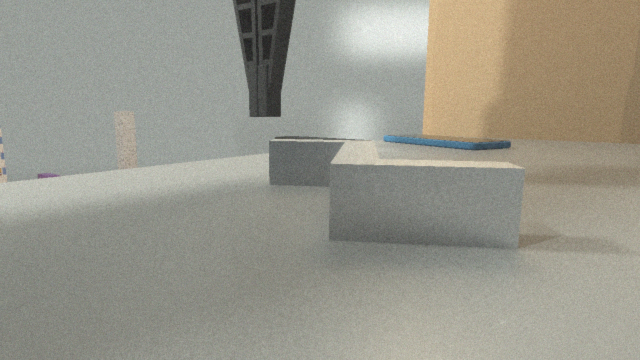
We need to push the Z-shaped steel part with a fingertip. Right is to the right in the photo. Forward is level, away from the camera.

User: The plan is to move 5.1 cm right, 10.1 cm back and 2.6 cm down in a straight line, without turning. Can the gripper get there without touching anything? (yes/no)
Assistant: no
